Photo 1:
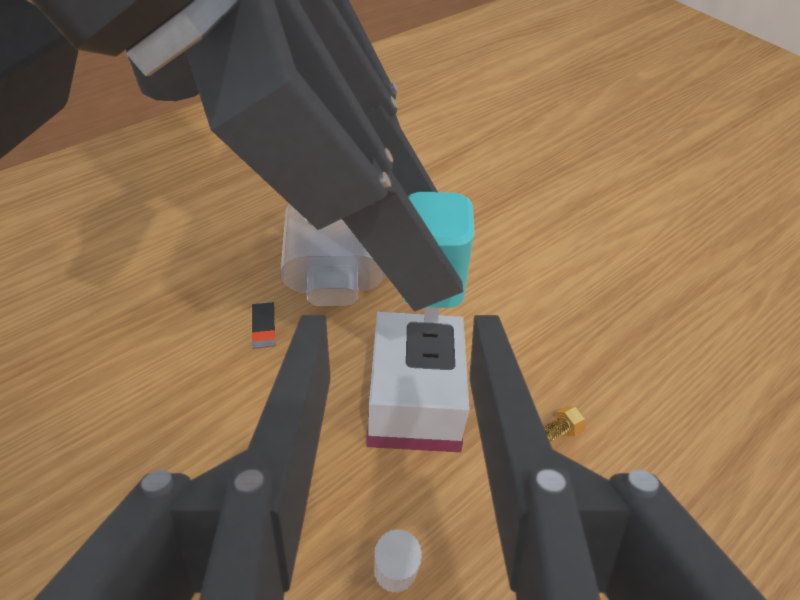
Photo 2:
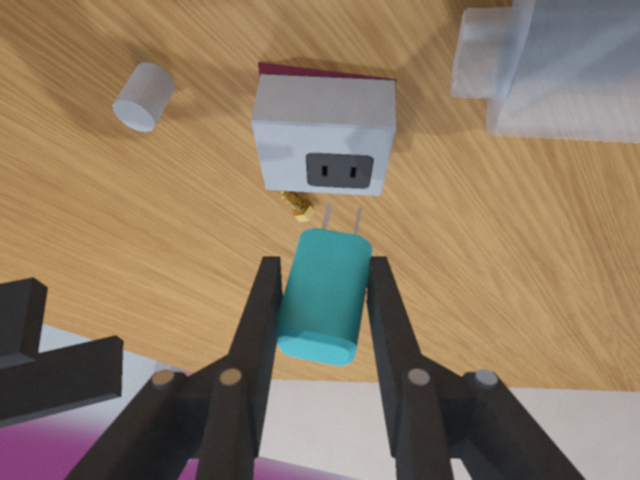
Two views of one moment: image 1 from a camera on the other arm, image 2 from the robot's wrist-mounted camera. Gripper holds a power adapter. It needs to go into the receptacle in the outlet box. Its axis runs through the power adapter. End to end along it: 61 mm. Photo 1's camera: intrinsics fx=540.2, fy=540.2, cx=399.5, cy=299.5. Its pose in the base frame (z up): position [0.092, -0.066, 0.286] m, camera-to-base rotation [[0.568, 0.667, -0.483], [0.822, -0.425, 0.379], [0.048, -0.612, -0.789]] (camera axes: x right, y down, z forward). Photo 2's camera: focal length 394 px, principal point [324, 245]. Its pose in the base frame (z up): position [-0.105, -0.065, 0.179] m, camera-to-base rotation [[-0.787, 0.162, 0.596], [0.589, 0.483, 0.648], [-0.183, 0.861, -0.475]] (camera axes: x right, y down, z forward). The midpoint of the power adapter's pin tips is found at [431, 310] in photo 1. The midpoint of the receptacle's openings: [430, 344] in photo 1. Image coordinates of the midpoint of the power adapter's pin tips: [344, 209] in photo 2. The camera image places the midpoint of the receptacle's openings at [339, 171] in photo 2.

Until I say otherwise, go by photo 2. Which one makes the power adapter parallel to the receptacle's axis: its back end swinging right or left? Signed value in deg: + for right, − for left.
7
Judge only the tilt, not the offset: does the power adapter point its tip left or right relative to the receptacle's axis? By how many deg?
7 degrees right
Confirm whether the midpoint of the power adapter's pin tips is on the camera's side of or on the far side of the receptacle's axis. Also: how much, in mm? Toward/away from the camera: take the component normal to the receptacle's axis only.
1.6 mm to the camera's side
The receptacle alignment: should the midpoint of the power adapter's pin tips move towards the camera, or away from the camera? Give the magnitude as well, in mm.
1.6 mm away
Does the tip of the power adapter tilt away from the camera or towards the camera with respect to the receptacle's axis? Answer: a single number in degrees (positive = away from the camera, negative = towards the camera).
3
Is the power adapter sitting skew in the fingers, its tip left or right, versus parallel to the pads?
Right
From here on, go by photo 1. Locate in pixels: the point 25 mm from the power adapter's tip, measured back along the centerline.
[433, 275]
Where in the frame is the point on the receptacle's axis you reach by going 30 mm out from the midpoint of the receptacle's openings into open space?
[436, 301]
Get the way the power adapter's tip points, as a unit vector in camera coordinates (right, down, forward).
[0.00, 0.60, 0.80]
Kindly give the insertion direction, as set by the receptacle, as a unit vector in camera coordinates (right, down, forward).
[-0.05, 0.70, 0.71]
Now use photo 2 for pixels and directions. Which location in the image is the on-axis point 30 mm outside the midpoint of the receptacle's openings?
[335, 229]
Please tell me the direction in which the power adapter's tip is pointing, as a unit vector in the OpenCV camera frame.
[0.20, -0.83, 0.52]
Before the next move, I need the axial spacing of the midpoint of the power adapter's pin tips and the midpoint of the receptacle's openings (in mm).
21.0
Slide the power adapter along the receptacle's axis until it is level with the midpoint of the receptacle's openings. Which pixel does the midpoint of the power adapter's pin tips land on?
[346, 169]
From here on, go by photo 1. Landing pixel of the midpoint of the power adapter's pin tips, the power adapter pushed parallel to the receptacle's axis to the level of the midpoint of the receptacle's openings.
[427, 339]
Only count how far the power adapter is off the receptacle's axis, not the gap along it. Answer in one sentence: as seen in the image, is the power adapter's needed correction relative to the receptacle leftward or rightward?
Its needed correction is rightward.
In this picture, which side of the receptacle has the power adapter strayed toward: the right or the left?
It has strayed toward the left.
